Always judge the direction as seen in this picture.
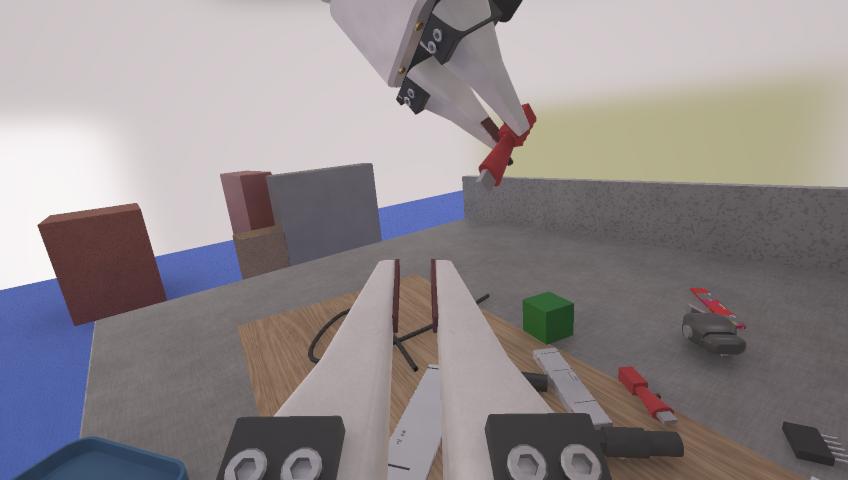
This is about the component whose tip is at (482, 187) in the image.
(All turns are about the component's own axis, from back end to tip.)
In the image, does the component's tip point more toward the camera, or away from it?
Toward
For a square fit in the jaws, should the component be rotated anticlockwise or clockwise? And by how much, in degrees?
Anticlockwise, 28.0 deg
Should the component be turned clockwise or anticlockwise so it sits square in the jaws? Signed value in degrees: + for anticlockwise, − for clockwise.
28.0
